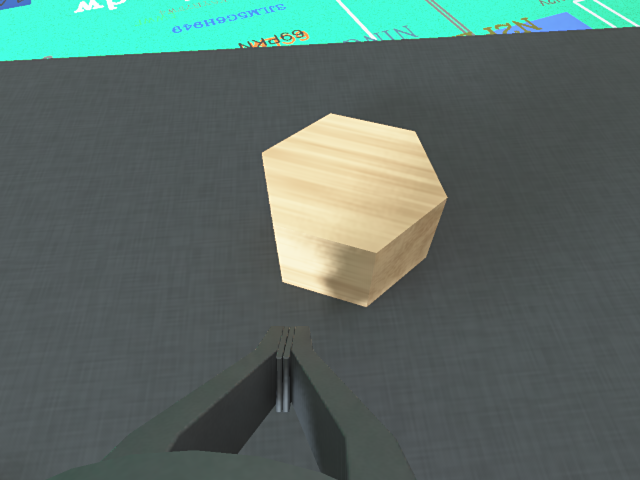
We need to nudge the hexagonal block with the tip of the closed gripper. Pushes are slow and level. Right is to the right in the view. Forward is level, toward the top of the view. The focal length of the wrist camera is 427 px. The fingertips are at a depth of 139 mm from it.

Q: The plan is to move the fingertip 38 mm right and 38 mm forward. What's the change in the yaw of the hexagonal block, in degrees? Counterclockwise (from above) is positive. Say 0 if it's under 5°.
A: 24

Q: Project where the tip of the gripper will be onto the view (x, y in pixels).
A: (394, 252)
